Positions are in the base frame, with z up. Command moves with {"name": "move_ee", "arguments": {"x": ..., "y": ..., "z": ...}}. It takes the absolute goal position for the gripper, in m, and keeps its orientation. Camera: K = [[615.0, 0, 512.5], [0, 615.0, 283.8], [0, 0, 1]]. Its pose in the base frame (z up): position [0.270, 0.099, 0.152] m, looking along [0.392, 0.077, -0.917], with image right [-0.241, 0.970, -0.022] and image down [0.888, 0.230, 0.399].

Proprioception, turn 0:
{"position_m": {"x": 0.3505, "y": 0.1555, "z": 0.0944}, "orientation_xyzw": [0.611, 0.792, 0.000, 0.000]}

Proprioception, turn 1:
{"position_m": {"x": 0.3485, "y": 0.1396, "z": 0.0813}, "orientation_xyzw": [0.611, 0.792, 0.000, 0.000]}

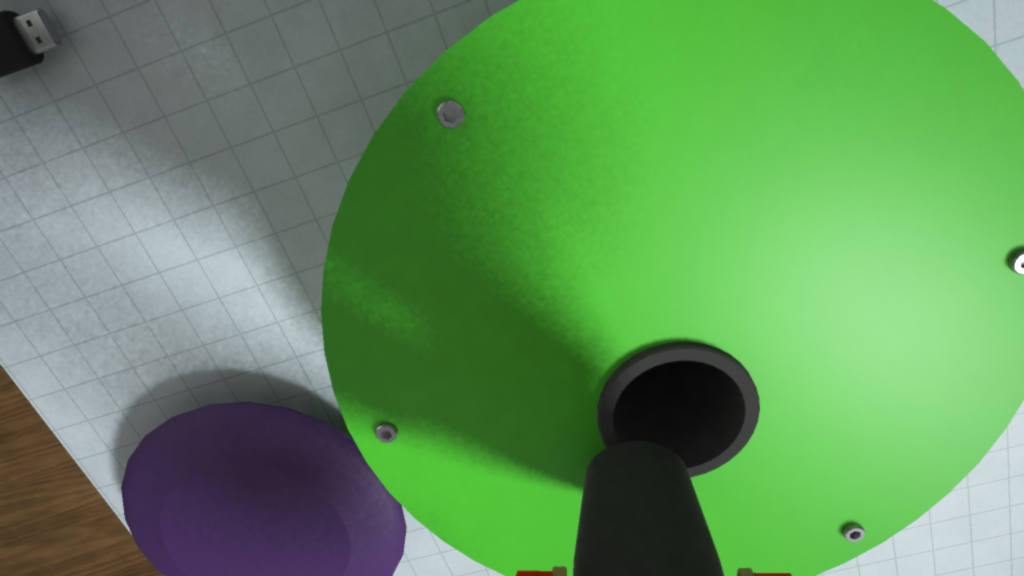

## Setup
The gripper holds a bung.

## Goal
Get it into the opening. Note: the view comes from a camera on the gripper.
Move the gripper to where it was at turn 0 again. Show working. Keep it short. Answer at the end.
Now at {"x": 0.3485, "y": 0.1396, "z": 0.0813}
Move by {"x": 0.0020, "y": 0.0159, "z": 0.0131}
x: 0.3485 + 0.0020 = 0.3505
y: 0.1396 + 0.0159 = 0.1555
z: 0.0813 + 0.0131 = 0.0944
Answer: {"name": "move_ee", "arguments": {"x": 0.3505, "y": 0.1555, "z": 0.0944}}

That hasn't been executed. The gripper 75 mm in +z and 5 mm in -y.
{"name": "move_ee", "arguments": {"x": 0.3485, "y": 0.1346, "z": 0.1563}}
